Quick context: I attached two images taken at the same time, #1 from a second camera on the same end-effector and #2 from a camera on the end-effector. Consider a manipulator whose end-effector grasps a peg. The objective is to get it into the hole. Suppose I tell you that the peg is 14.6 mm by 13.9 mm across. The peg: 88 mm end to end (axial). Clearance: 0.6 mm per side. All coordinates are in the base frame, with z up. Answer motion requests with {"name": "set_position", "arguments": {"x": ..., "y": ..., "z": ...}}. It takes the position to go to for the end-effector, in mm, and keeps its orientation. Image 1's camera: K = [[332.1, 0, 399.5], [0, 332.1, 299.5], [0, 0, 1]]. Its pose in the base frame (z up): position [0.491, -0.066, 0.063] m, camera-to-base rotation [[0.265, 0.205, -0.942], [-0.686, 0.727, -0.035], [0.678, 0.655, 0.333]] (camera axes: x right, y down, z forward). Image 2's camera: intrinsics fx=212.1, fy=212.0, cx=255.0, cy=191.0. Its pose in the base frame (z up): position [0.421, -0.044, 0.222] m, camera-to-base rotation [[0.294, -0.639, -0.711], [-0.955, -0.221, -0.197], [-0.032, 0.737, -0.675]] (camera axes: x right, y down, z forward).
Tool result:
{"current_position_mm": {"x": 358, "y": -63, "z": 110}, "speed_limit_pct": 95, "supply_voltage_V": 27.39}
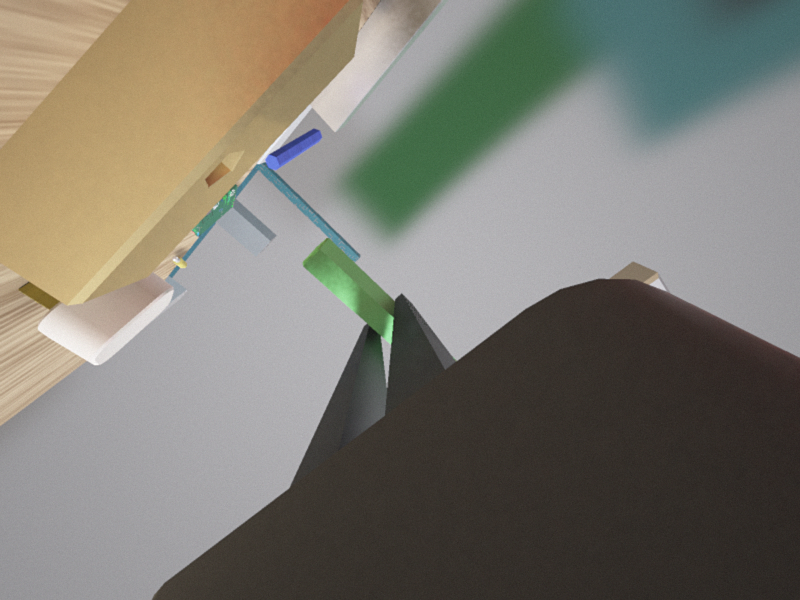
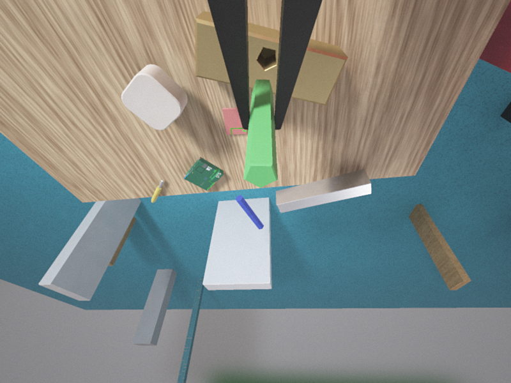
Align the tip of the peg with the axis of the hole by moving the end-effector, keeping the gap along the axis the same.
{"name": "set_position", "arguments": {"x": 367, "y": -64, "z": 110}}
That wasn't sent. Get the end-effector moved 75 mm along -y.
{"name": "set_position", "arguments": {"x": 358, "y": -138, "z": 110}}
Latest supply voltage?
27.39 V
